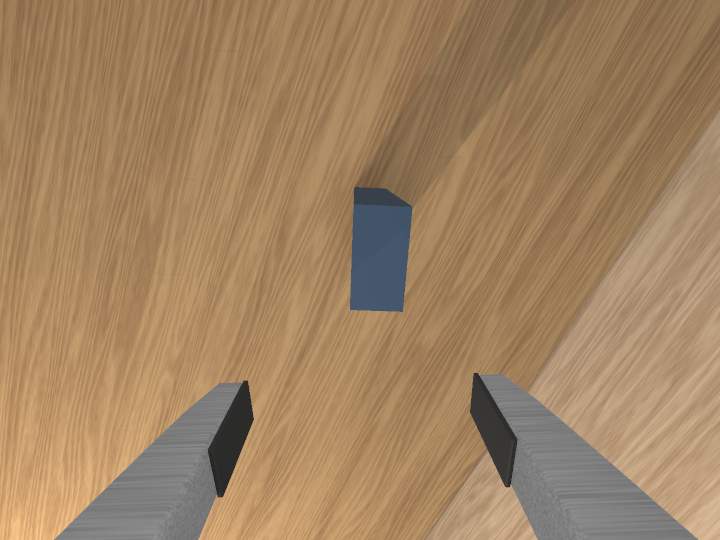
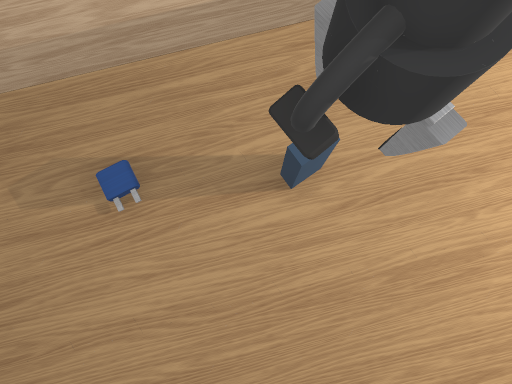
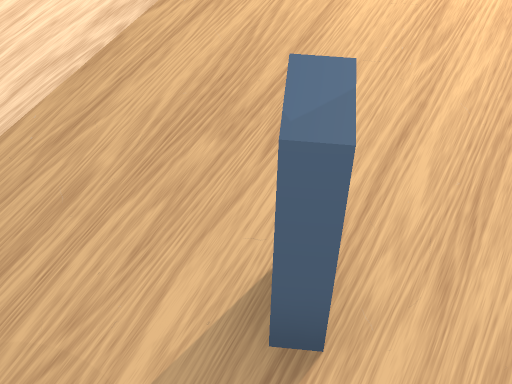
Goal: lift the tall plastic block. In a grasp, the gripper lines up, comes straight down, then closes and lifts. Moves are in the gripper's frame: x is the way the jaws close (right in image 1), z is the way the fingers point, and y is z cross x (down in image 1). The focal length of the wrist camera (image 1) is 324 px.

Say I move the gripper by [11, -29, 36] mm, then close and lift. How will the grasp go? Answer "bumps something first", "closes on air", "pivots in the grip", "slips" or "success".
closes on air

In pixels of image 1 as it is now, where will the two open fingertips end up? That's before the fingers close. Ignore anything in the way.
[298, 270] and [472, 264]
